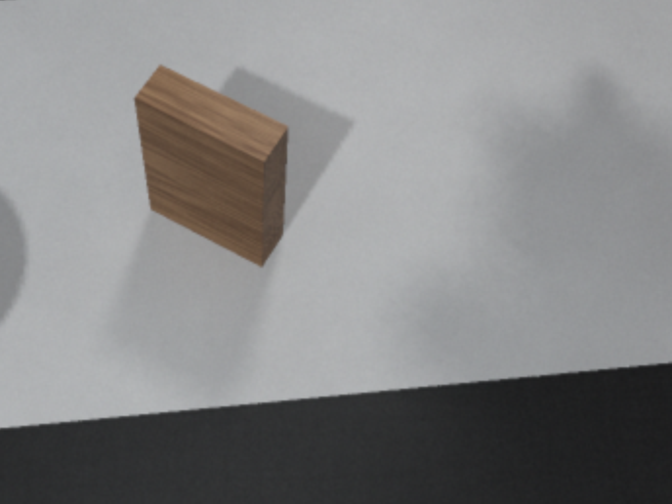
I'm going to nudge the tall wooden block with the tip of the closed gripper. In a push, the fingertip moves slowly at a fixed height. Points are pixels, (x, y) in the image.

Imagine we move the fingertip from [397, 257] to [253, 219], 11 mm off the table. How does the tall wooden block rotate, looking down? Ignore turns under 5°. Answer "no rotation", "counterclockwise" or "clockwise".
no rotation

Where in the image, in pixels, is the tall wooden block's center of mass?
[213, 171]
